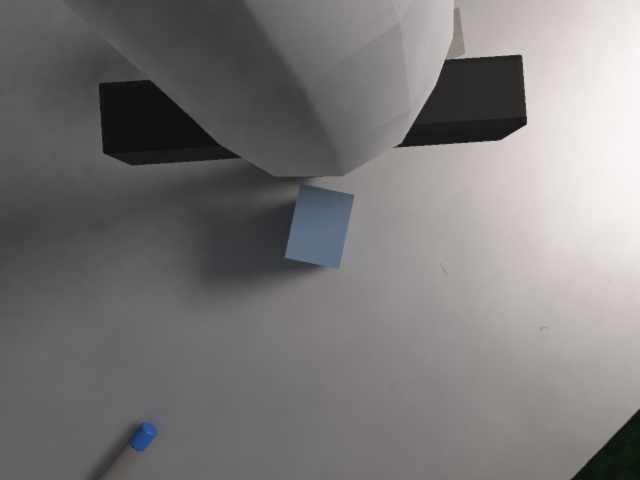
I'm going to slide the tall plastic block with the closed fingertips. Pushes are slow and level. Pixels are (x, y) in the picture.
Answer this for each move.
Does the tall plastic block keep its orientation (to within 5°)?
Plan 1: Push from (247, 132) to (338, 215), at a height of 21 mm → No.
